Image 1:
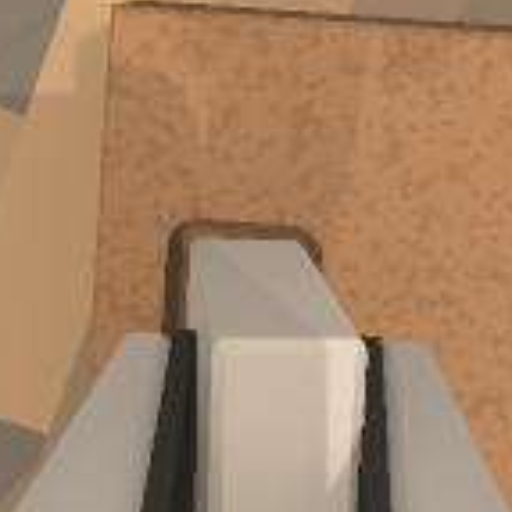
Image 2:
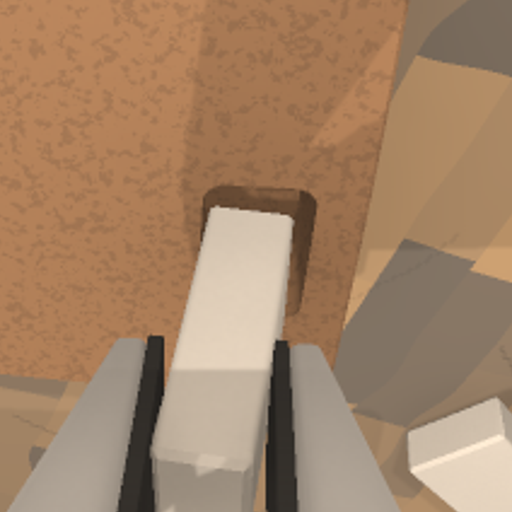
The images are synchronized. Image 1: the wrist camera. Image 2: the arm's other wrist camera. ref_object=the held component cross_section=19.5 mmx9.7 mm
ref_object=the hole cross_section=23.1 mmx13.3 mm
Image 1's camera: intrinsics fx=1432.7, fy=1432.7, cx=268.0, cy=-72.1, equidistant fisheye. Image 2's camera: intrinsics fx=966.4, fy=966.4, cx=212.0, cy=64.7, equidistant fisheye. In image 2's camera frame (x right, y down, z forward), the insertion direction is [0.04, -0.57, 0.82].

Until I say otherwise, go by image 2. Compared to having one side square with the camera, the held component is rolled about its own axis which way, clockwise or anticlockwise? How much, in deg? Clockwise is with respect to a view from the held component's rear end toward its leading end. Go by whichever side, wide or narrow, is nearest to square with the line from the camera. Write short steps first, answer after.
Across its leading end, its midline runs from (216, 259) to (282, 267)
Square to the camera, that would run from (217, 257) to (282, 269)
So it's rolled about 5° anticlockwise
So: 5 degrees anticlockwise

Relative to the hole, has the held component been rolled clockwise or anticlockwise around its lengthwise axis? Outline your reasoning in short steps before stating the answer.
Across its leading end, its midline runs from (216, 259) to (282, 267)
Matched to the hole, that would run from (216, 258) to (282, 268)
So it's rolled about 2° anticlockwise
So: Anticlockwise

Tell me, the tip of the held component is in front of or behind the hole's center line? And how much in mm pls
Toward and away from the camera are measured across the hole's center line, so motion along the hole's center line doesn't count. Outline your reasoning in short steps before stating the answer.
Image 2: leading end at (249, 263), hole at (254, 256)
Image 1: leading end at (243, 347), hole at (237, 351)
Let g be the gap along the axis, d the offset away from image 2's camera, and s the offset to the right in image 2
s ≈ -0.6 mm
In image 2 it looks 0.9 mm out along the axis: 0.72 g + 0.69 d = 0.9
In image 1 it looks -0.4 mm out along the axis: 0.27 g - 0.95 d + 0.17 s = -0.4
Solving: g = 0.7 mm, d = 0.5 mm
So: 0.5 mm behind

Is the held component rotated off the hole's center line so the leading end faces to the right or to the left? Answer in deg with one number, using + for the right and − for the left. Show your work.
Leading end at (249, 263)
30 mm back along its center line: (207, 474)
If it were straight, that would be at (244, 477)
The difference has a component of 37.4 px to the left
At about 9.95 px/mm, that's 37.4 / 9.95 = 3.8 mm
Its rear end leans asin(3.8 / 30) = 7° that way, so its leading end points to the right
So: +7
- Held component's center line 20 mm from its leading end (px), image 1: (264, 419)
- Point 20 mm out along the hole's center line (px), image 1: (222, 422)
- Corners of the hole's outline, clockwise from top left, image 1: (168, 215), (324, 227), (303, 480), (153, 468)
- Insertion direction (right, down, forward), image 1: [0.03, 0.03, 1.00]
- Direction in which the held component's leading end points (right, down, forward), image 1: [-0.10, 0.03, 1.00]
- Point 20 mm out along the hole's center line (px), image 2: (252, 390)
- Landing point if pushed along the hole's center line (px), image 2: (249, 259)
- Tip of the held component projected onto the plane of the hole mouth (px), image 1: (243, 345)
